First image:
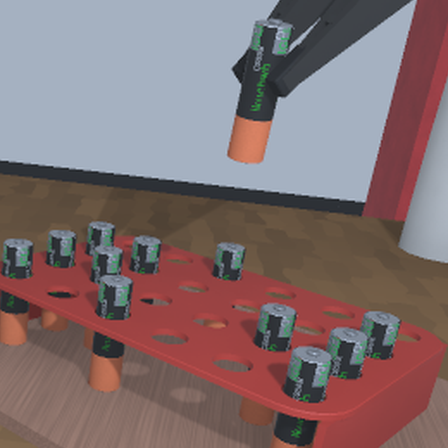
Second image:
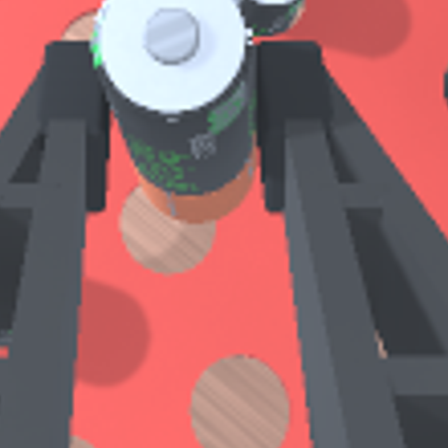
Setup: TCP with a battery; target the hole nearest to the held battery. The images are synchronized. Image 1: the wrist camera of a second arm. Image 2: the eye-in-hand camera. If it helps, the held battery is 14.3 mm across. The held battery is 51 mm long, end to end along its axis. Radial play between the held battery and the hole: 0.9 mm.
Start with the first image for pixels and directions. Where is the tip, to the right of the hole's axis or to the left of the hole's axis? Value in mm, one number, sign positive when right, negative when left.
2.0

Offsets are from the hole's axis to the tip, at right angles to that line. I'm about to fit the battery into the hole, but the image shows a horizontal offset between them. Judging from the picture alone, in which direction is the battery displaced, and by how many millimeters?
Right, 2.0 mm.

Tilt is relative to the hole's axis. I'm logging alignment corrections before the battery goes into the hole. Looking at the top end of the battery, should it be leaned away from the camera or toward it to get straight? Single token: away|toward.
away

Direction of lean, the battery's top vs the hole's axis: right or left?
right

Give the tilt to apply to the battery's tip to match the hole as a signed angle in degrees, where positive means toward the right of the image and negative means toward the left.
+2°
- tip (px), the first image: [244, 158]
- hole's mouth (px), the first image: [210, 320]
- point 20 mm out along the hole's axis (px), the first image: [218, 276]
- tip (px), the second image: [196, 162]
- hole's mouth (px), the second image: [168, 222]
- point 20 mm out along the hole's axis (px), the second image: [176, 205]
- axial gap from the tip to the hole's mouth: 69.7 mm
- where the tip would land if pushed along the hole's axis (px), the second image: [164, 234]
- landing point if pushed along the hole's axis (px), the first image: [214, 320]
